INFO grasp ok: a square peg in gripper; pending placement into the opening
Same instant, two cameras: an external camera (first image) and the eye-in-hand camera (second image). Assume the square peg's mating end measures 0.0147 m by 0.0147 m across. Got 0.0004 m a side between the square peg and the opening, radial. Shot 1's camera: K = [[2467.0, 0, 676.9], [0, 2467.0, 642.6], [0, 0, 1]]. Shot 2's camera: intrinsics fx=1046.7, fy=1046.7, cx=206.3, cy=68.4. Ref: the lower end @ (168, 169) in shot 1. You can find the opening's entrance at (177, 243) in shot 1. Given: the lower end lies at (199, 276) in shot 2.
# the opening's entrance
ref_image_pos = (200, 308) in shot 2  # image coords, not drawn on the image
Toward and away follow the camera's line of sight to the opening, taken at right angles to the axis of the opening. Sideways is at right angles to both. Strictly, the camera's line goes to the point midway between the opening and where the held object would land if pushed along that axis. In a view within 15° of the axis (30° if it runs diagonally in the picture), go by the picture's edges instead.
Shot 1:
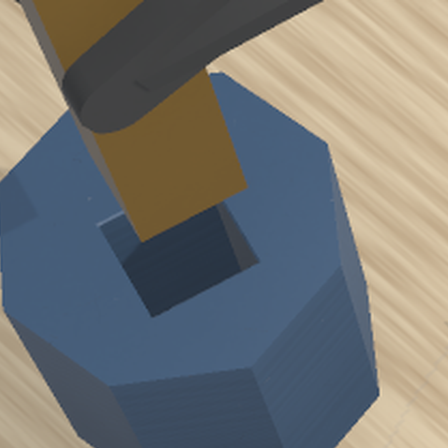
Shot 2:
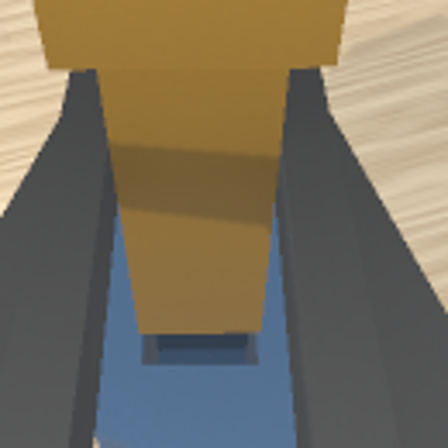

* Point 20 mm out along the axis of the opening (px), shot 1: (144, 165)
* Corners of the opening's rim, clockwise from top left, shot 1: (98, 225), (203, 171), (257, 261), (151, 316)
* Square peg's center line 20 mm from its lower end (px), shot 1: (132, 82)
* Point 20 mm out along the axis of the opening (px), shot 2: (199, 246)
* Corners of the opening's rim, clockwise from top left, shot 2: (146, 257), (254, 256), (258, 362), (143, 363)
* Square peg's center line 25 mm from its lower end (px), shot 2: (197, 180)
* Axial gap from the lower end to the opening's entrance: 16.6 mm
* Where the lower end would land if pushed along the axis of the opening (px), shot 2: (200, 325)
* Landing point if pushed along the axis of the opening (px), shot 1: (194, 234)
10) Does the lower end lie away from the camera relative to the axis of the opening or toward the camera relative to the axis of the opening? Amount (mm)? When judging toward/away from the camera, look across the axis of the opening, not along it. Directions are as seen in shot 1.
0.3 mm away
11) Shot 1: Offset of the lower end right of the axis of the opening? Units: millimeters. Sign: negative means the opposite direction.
+2.4
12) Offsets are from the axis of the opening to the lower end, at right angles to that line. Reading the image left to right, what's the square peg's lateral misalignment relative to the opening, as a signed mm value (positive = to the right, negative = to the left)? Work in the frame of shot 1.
+2.4 mm
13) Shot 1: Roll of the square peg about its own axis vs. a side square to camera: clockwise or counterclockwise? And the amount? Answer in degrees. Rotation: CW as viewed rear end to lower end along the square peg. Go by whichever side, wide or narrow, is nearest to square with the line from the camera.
8 degrees counterclockwise
